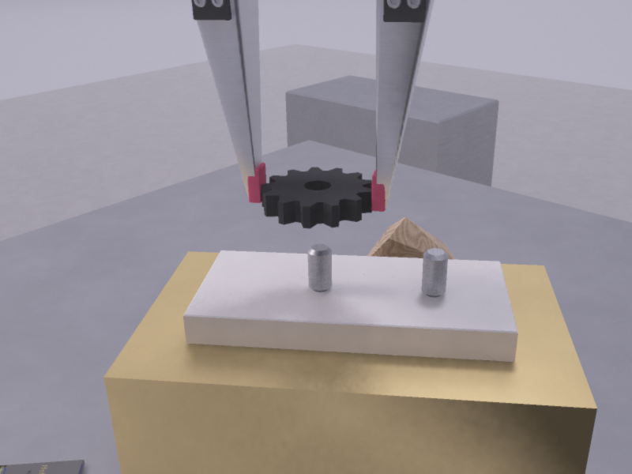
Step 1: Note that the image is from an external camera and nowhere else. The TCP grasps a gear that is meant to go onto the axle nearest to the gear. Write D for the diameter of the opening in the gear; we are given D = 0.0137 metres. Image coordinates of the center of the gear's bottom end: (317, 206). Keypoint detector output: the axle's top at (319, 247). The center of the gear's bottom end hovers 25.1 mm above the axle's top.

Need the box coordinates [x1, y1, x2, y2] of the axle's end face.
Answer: [311, 243, 327, 250]
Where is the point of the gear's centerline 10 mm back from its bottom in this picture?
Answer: (317, 187)
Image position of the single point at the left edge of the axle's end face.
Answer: (311, 247)
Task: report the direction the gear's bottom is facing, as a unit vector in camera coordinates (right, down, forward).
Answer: [0.02, 0.91, 0.42]
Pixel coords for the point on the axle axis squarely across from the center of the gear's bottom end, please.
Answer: (318, 202)
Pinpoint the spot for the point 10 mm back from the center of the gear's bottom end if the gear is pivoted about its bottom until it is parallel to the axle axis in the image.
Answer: (317, 187)
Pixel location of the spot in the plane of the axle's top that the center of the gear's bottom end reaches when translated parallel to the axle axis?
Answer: (318, 251)
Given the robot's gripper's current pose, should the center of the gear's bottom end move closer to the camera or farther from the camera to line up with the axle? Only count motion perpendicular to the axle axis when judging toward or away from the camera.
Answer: farther
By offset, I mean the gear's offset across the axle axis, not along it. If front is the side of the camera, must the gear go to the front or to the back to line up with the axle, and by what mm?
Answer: To the back, 4 mm.
